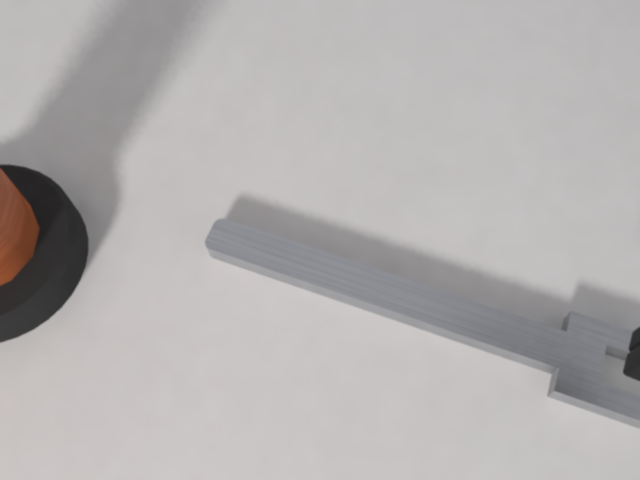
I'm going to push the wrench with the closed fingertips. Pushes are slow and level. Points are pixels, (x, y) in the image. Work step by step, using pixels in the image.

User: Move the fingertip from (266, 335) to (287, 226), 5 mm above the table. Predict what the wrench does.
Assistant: Center of mass: (439, 312)
Looking along the push, its line passes 78 mm left of the center of mass.
Pushing on the left turns it clockwise.
Answer: It slides, and turns clockwise by about 15° (seen from above).
